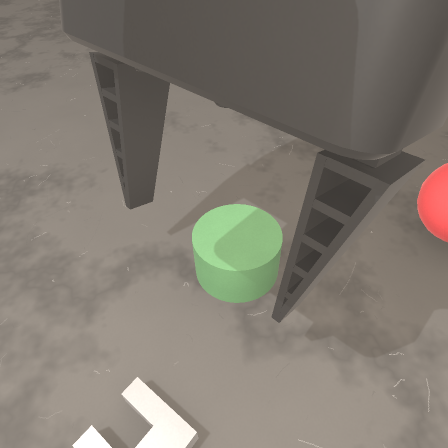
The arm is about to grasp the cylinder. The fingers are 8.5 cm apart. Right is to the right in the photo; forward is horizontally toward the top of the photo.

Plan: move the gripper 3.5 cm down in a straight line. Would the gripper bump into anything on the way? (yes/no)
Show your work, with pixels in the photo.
Path of the gripper's tip: [202, 249] to [206, 294]
Height above the table: 2.7 cm to -0.7 cm
After 2.6 cm, a finger hits the table at [157, 233].
Answer: yes
